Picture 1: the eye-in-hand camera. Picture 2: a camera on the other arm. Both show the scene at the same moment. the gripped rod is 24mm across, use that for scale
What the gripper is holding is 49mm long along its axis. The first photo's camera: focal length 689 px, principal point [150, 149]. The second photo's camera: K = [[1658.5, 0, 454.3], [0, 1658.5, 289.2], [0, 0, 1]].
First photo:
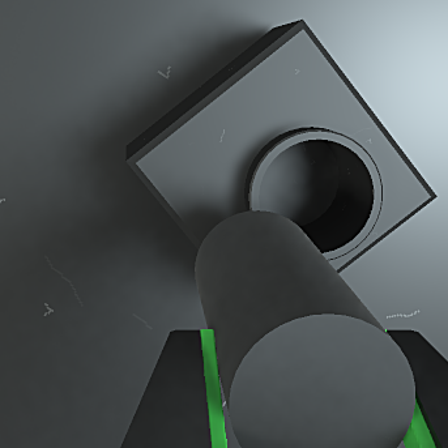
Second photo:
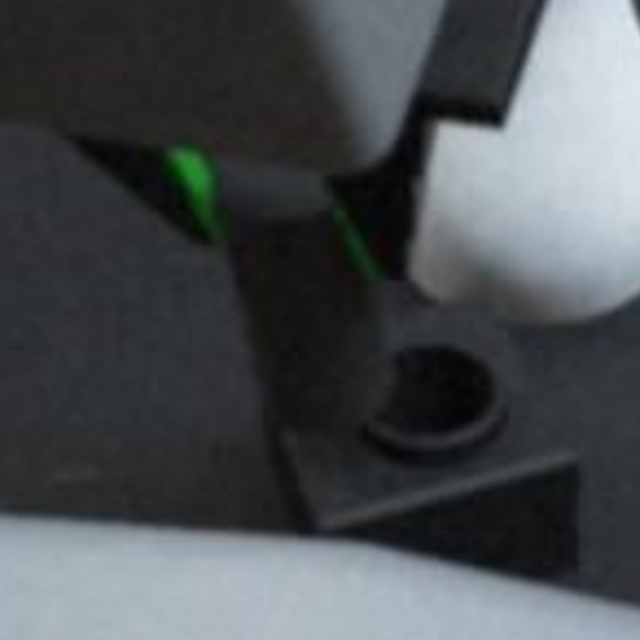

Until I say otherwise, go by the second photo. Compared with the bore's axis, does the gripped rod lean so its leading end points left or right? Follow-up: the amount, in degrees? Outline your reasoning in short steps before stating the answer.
Leading end at [325, 384]
30 mm back along its center line: [303, 257]
If it were straight, that would be at [309, 250]
The difference has a component of 6.0 px left
At about 6.14 px/mm, that's 6.0 / 6.14 = 1.0 mm
Its tail end leans asin(1.0 / 30) = 2° that way, so its leading end points right
Answer: right, 2 degrees
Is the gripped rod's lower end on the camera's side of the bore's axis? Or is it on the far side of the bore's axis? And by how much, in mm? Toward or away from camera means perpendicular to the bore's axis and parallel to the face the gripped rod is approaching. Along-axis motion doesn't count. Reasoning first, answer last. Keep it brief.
The second photo: leading end at [325, 384], bore at [429, 389]
The first photo: leading end at [255, 269], bore at [316, 197]
Let g be the gap along the axis, d the offset away from the second photo's camera, and s the offset to the right in the second photo
s ≈ -18.4 mm
In the second photo it looks 2.2 mm out along the axis: 0.73 g + 0.69 d + 0.03 s = 2.2
In the first photo it looks -1.6 mm out along the axis: 0.32 g - 0.82 d + 0.48 s = -1.6
Solving: g = 8.8 mm, d = -5.4 mm
Answer: camera's side, 5.4 mm
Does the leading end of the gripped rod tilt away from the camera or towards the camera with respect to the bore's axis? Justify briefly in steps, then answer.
If it were straight, the gripped rod would be seen about 47° from end-on
It's seen about 44° from end-on
Its tail end leans 47 - 44 = 3° towards the camera, so its leading end points away from the camera
Answer: away
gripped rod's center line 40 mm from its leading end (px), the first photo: [305, 368]
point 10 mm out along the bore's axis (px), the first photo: [330, 206]
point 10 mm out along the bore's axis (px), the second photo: [426, 348]
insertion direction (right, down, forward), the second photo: [0.04, 0.76, 0.64]
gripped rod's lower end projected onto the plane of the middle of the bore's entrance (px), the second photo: [329, 420]
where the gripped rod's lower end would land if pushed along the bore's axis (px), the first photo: [247, 257]
